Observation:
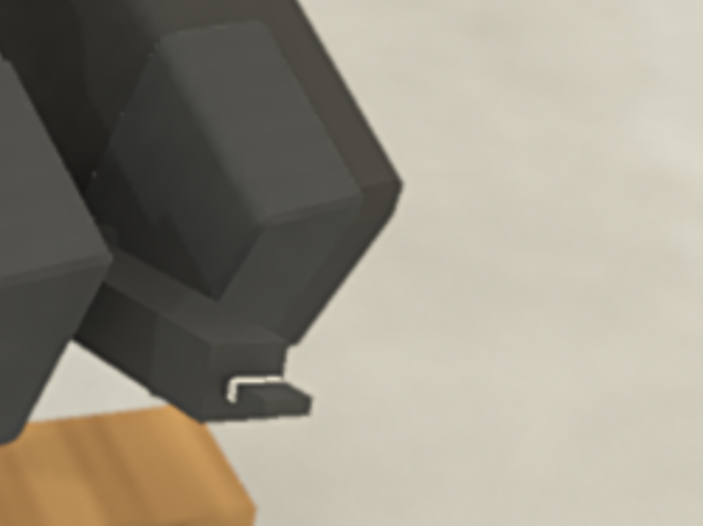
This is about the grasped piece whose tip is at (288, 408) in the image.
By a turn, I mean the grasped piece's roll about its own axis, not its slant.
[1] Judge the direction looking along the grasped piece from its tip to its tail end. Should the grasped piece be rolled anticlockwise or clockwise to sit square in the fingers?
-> Anticlockwise
